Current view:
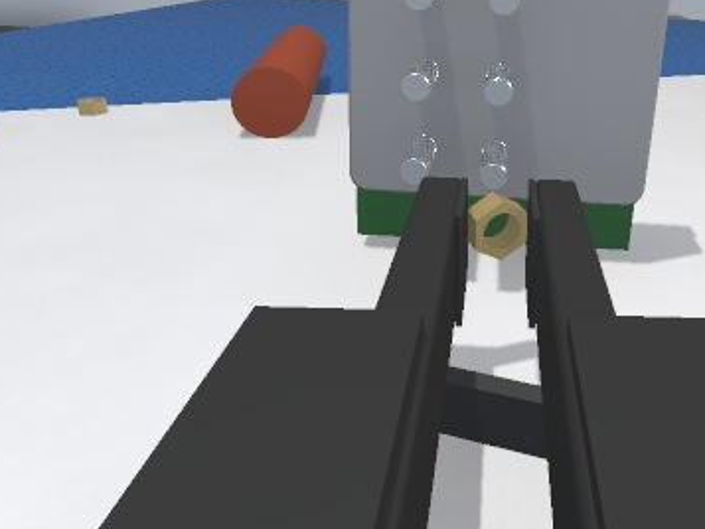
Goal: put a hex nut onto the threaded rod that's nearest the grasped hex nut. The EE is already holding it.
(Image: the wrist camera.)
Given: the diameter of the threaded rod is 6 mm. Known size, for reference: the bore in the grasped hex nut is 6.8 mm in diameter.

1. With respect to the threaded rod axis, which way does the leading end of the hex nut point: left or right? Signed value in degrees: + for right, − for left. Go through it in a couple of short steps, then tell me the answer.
Leading end at (491, 219)
10 mm back along its center line: (513, 243)
If it were straight, that would be at (489, 245)
The difference has a component of 23.9 px right
At about 6.08 px/mm, that's 23.9 / 6.08 = 3.9 mm
Its rear end leans asin(3.9 / 10) = 23° that way, so its leading end points left
Answer: -23
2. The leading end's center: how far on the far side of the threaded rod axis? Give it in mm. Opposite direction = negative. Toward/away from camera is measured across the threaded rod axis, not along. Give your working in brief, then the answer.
Leading end at (491, 219), threaded rod at (493, 177)
Gap along the axis ≈ 18.4 mm
Pushed straight on, it lands at (492, 182)
Its miss has a component of 5.0 px to the far side
Scale that way ≈ 4.48 px/mm
Offset = 5.0 / 4.48 = 1.1 mm
Answer: 1.1
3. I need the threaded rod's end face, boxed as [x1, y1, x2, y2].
[479, 164, 507, 190]
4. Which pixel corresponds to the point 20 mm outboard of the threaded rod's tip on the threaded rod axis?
(491, 217)
